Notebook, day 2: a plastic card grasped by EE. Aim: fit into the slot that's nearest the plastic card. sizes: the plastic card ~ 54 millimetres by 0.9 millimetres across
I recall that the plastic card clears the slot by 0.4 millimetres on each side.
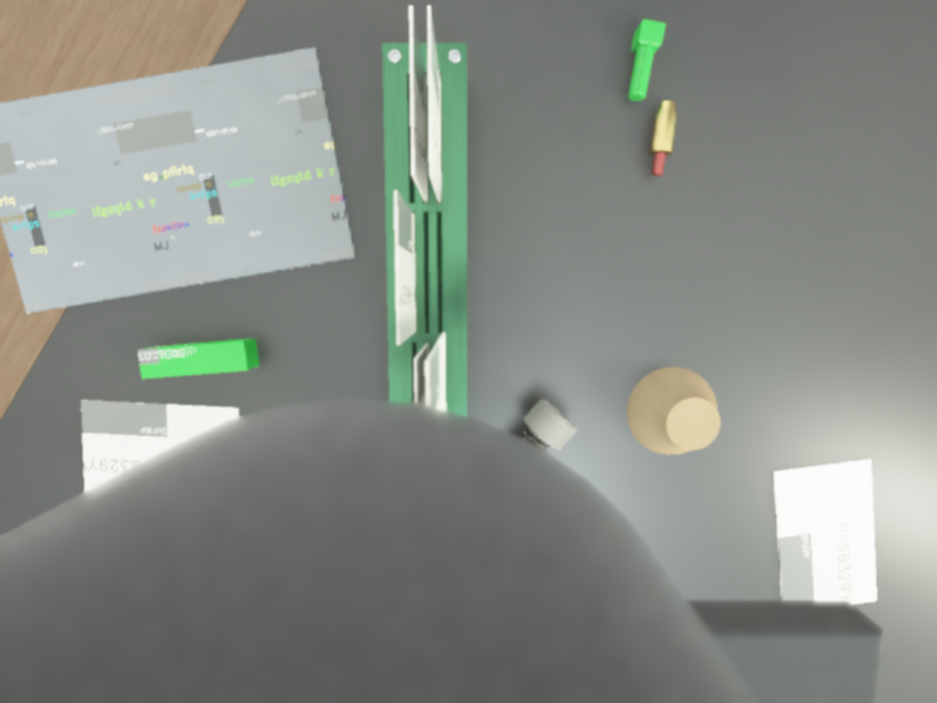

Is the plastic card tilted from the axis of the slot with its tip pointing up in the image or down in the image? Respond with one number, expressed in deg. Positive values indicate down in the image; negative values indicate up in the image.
0

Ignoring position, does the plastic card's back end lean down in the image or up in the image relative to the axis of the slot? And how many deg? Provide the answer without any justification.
0°

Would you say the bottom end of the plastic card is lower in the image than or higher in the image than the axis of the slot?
Higher

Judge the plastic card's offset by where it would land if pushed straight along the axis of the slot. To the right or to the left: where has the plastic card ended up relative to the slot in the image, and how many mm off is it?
To the right, 14.9 mm

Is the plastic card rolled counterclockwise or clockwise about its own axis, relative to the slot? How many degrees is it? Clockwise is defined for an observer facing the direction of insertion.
0°
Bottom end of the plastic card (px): (444, 394)
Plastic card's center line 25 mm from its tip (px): (441, 408)
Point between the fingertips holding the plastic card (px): (431, 444)
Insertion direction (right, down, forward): [0.00, -0.12, 0.99]
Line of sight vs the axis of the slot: 14°

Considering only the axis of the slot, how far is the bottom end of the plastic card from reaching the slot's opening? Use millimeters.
Hard to tell from nearly end-on: roughly 5 to 29 mm. A look from the side would help.
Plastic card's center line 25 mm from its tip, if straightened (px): (441, 408)
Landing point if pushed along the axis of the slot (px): (446, 386)
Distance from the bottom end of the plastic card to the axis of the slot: 16.4 mm
